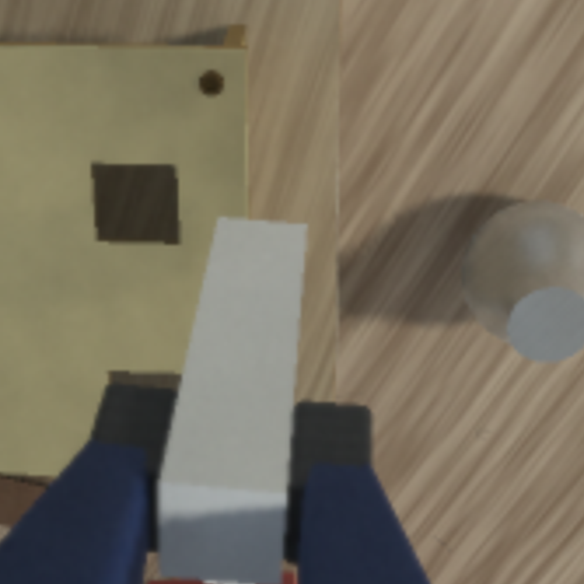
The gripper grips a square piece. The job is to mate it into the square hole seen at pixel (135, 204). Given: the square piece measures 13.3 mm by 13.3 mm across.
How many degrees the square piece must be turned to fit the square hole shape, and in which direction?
4° counterclockwise
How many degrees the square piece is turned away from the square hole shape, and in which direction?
4° clockwise
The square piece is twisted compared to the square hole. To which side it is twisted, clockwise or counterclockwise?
Clockwise
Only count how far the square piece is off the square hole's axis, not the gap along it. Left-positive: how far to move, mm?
21.1 mm
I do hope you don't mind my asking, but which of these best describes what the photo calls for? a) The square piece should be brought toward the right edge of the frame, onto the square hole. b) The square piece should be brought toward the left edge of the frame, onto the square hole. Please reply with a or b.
b
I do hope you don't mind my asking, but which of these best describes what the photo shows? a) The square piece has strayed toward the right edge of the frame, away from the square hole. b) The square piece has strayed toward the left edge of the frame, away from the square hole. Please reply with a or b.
a
